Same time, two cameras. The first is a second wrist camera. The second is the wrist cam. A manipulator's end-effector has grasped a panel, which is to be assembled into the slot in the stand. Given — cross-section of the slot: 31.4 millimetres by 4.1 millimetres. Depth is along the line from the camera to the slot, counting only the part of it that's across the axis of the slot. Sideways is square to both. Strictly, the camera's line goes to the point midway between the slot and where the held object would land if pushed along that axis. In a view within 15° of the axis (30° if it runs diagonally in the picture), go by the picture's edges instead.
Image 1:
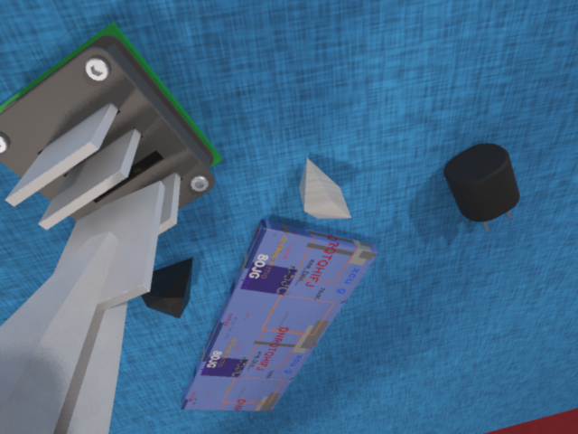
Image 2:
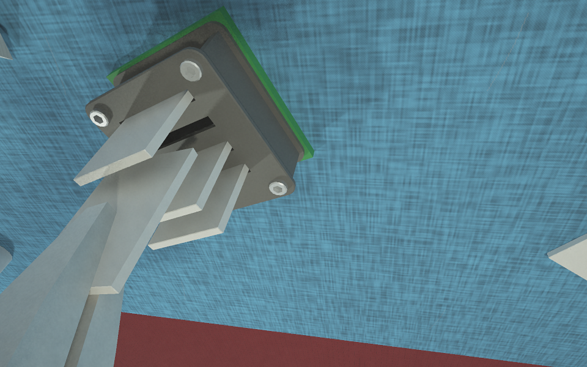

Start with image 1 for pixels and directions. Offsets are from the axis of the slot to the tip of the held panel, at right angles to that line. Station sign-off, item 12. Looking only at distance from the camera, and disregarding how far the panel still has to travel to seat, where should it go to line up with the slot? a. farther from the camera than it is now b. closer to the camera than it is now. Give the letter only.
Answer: b
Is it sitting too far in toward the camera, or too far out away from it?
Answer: Too far out away from it
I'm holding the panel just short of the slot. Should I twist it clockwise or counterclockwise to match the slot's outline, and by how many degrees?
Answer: Counterclockwise, 9 degrees.
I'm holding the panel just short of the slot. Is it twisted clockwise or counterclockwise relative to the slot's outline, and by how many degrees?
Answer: Clockwise, 9 degrees.
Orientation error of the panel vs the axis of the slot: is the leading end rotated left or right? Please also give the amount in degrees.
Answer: 0°
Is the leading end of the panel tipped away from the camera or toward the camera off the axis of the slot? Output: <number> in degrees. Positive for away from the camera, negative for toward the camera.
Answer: 0
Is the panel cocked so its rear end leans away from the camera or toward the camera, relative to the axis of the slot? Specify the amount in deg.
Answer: 0°
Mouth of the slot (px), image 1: [125, 177]
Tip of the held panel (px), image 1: [122, 201]
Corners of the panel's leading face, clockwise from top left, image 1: [79, 215], [160, 180], [165, 186], [84, 221]
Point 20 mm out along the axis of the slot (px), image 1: [114, 209]
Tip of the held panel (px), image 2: [155, 158]
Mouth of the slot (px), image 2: [176, 136]
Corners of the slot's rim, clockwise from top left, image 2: [140, 145], [207, 116], [215, 126], [148, 154]
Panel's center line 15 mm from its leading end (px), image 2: [131, 193]
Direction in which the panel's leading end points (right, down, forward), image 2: [0.18, -0.68, 0.71]
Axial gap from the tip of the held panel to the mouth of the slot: 14 mm
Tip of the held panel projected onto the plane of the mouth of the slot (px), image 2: [173, 132]
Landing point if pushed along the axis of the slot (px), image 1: [128, 180]
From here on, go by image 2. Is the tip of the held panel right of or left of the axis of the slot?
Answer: Left
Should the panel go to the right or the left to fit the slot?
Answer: It should go to the right.
